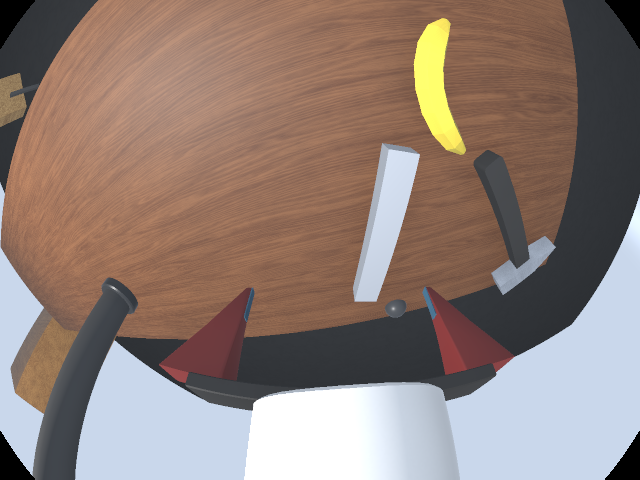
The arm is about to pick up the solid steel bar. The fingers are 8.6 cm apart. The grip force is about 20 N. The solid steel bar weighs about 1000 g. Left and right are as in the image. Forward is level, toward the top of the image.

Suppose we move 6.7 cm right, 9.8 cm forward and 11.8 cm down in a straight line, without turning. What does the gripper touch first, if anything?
Nothing
